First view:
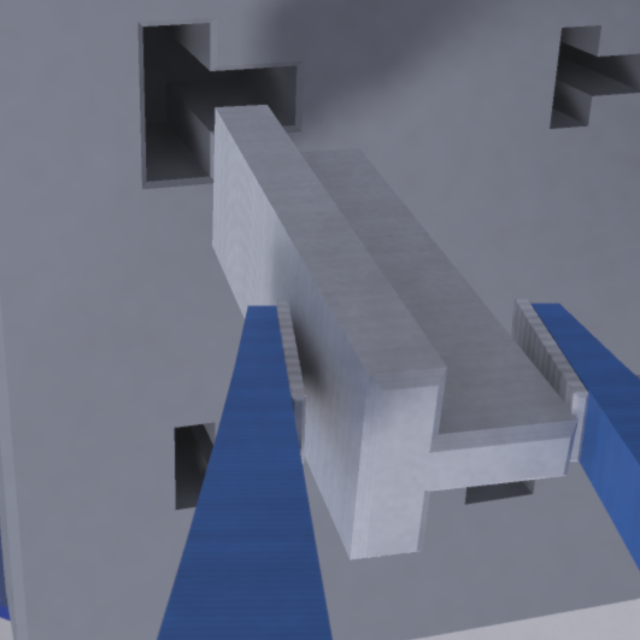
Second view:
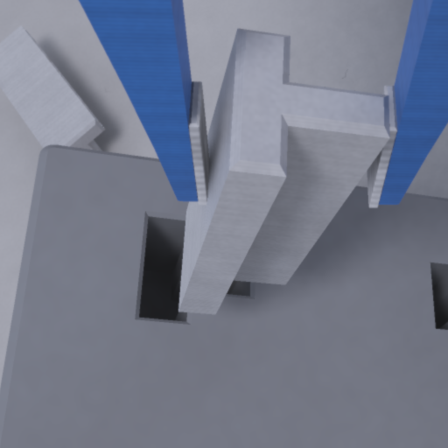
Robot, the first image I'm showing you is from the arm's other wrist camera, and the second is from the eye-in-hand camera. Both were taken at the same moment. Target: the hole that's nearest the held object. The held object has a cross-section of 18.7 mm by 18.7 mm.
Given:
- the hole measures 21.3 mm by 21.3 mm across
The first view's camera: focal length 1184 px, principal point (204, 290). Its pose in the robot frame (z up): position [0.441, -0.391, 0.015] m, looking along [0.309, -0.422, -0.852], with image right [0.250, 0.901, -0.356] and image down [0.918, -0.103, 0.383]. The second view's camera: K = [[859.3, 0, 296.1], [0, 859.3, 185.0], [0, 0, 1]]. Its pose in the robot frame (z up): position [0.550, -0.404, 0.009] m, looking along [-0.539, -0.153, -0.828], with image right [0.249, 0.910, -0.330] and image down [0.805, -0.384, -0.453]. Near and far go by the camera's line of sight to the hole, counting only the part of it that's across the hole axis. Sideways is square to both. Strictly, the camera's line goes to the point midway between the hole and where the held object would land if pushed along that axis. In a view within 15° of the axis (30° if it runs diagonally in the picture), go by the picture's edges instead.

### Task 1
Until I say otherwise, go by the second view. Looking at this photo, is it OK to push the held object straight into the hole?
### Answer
Not yet. Swing the held object's tail end 6° further from the camera, pivoting on its leading end. Shift the held object 6 mm to the left and 3 mm further from the camera. Then guide it straight in.
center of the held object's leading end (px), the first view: (284, 171)
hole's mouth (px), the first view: (223, 102)
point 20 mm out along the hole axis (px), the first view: (265, 144)
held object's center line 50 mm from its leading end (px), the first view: (421, 387)
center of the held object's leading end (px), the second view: (233, 266)
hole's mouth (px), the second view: (198, 269)
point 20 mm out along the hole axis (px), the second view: (218, 226)
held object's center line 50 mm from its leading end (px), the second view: (293, 146)
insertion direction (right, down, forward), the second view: [-0.27, 0.46, 0.84]
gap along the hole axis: 15 mm
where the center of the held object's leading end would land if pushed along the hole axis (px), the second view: (217, 296)
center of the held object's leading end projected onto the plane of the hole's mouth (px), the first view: (251, 137)
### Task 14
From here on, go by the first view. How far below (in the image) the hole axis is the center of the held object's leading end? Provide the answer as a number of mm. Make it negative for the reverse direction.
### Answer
5
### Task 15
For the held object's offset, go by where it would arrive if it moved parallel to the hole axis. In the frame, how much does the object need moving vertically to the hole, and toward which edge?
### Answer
5 mm, toward the top edge
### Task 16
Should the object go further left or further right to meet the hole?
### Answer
left
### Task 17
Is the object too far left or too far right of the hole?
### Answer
right
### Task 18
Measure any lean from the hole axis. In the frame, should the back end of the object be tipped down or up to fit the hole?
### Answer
up
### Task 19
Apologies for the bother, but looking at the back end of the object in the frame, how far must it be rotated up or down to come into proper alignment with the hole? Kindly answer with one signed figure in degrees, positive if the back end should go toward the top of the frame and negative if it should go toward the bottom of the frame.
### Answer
+5°
